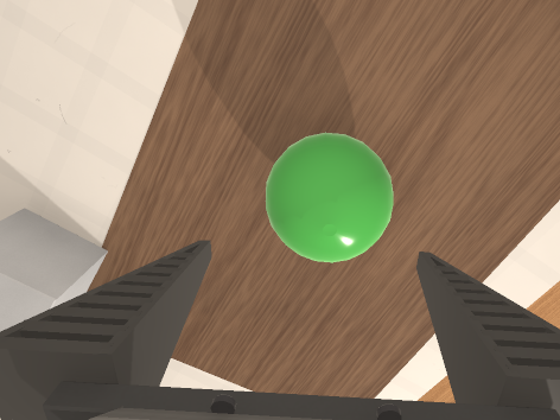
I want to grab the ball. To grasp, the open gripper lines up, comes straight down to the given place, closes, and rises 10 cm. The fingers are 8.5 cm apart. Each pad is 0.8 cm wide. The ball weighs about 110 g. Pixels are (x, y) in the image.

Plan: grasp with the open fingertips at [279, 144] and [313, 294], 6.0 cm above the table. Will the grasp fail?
Yes.
